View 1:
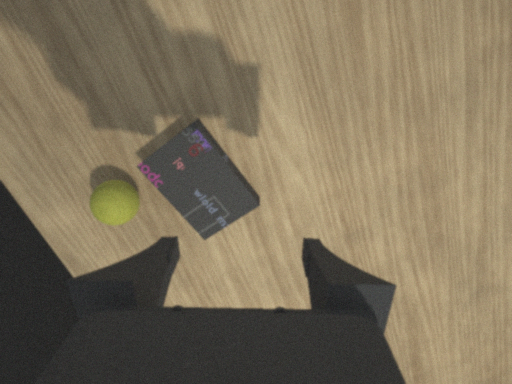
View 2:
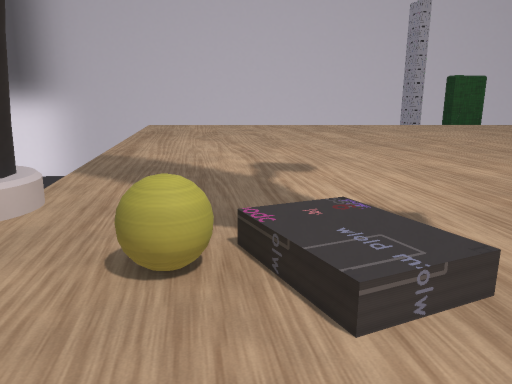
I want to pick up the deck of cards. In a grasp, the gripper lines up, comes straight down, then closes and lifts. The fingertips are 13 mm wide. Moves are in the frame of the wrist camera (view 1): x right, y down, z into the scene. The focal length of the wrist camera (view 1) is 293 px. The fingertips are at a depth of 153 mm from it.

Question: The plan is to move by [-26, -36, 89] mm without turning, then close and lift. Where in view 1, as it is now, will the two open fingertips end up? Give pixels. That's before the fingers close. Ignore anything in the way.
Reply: [175, 182] and [253, 183]

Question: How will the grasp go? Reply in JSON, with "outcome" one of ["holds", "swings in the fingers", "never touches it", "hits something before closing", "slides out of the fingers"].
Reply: {"outcome": "hits something before closing"}

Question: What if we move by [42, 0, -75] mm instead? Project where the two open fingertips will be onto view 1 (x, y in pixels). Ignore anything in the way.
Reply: [265, 298] and [509, 302]

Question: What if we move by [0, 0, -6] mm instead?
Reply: [176, 248] and [304, 250]

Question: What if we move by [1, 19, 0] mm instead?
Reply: [182, 281] and [304, 283]

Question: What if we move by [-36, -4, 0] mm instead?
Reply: [109, 238] and [232, 239]
